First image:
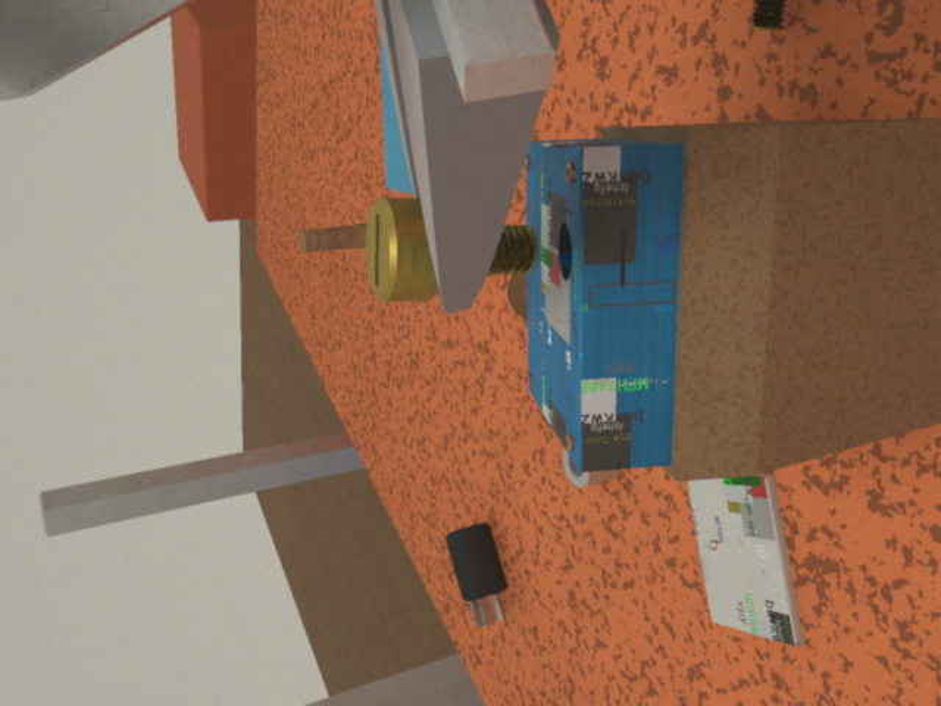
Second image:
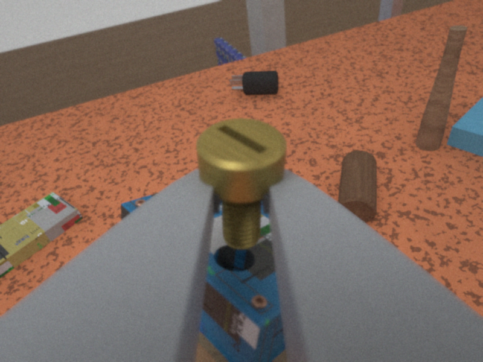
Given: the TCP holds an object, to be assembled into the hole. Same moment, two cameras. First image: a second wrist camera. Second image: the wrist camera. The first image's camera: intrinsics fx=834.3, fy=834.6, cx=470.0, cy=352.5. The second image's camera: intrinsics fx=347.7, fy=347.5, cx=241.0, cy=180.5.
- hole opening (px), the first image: (565, 251)
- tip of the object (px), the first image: (527, 249)
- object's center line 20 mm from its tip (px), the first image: (447, 249)
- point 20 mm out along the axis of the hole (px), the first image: (480, 256)
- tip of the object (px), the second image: (241, 236)
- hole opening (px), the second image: (234, 257)
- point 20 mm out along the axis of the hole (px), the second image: (242, 204)
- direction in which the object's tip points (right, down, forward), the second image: [0.00, 0.77, 0.64]
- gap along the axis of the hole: 9 mm
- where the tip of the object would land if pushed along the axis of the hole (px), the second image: (238, 257)
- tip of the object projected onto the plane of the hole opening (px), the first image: (564, 247)
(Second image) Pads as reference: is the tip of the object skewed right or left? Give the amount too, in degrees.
0 deg
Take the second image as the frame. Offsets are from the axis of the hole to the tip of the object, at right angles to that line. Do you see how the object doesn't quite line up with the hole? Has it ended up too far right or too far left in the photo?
It's ended up too far right.
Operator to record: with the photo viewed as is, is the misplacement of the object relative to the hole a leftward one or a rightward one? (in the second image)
Rightward
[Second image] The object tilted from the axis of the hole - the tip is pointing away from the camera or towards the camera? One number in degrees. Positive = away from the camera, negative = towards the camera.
+14
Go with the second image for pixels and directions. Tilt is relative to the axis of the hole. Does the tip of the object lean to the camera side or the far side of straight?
It leans to the far side, by 14°.
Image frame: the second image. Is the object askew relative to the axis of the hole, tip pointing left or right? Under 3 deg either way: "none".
right
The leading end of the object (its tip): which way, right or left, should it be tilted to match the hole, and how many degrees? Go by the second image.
Left, 6°
